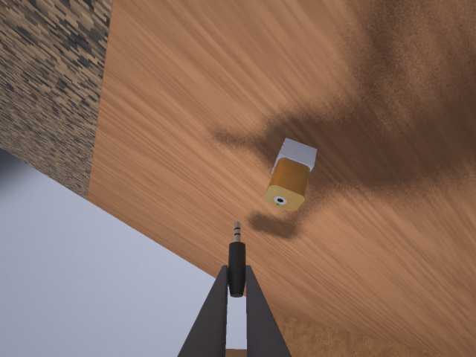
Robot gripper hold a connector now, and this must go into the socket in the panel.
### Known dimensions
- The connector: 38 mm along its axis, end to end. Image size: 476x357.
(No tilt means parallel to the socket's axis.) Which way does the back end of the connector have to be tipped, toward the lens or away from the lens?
Away from the lens
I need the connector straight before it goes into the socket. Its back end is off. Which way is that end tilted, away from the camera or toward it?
Toward the camera.
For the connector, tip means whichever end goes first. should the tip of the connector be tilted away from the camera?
no
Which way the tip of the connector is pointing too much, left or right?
It points too much to the left.
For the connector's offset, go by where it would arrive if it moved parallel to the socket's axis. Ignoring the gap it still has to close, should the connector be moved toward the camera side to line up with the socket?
No
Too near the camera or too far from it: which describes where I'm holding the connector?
Too near the camera.
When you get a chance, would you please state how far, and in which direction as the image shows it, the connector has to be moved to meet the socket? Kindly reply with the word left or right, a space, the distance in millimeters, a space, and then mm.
right 20.0 mm
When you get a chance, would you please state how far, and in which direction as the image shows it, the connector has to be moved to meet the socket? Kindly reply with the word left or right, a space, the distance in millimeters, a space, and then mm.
right 20.0 mm
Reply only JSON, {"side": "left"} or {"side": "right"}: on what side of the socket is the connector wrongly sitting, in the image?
{"side": "left"}
